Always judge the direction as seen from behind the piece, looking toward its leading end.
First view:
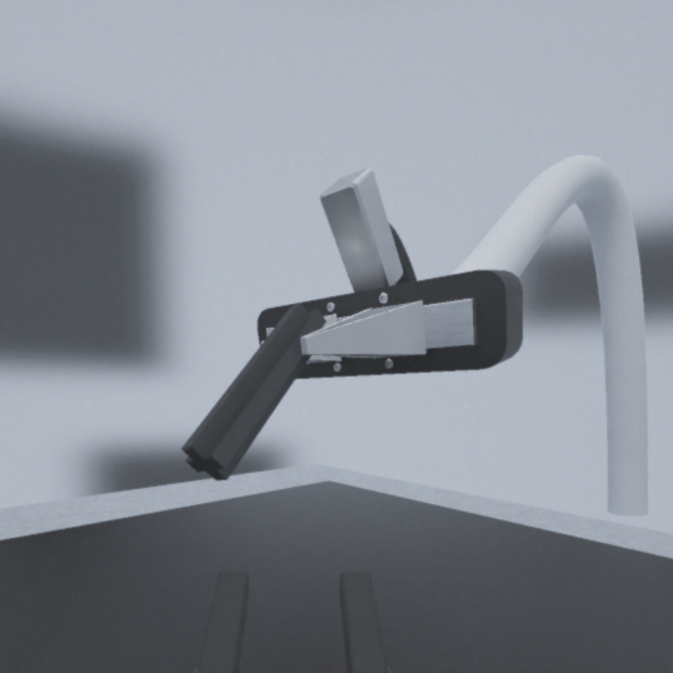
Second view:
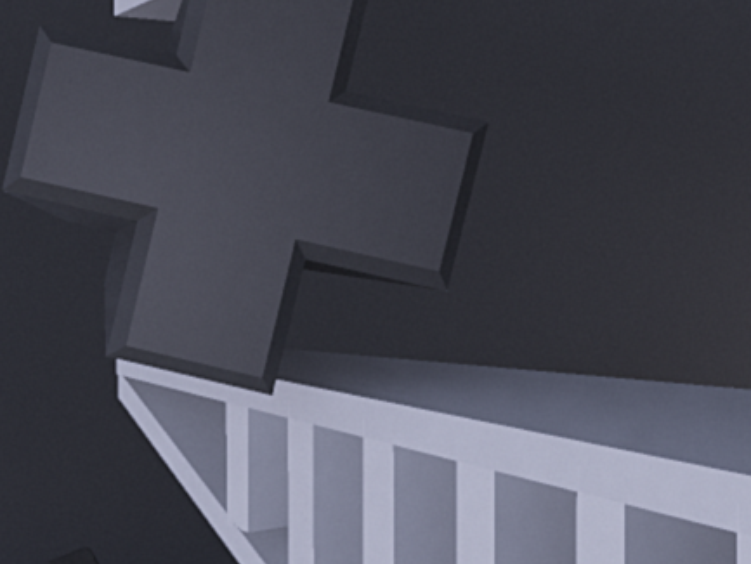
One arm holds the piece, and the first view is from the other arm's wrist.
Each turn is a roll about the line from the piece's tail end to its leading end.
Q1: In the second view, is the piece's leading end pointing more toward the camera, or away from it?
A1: away
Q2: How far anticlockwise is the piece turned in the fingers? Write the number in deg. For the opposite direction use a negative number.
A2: -13.5
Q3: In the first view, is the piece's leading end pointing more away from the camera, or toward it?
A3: toward
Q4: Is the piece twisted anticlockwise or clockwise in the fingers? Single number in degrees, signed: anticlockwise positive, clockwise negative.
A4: -13.5
